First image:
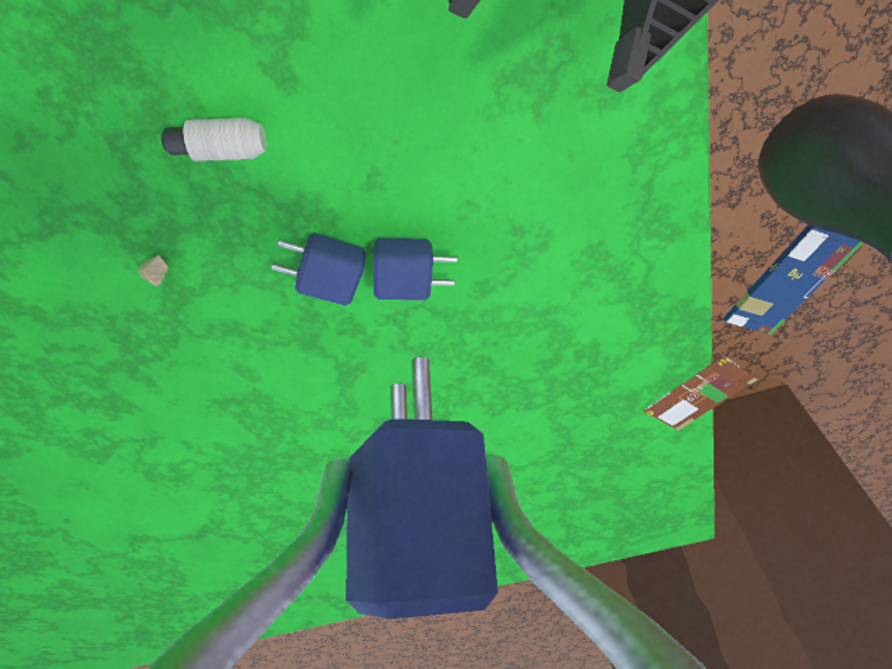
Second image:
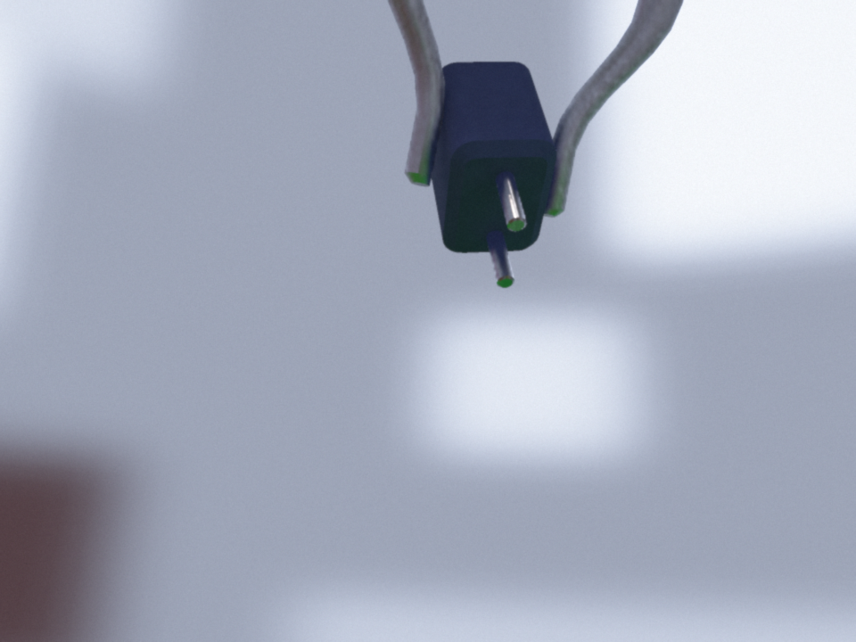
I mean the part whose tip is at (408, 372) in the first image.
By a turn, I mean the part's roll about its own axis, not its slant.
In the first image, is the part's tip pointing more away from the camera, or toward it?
away

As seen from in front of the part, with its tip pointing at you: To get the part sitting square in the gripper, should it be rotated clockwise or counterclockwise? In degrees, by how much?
18.0° clockwise

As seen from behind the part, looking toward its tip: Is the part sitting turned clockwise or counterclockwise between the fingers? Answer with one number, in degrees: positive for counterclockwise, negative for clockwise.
-18.0

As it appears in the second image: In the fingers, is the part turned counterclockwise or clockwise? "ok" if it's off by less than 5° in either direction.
counterclockwise

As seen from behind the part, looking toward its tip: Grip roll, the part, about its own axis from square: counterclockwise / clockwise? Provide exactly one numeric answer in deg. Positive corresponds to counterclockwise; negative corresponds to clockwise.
-18.0
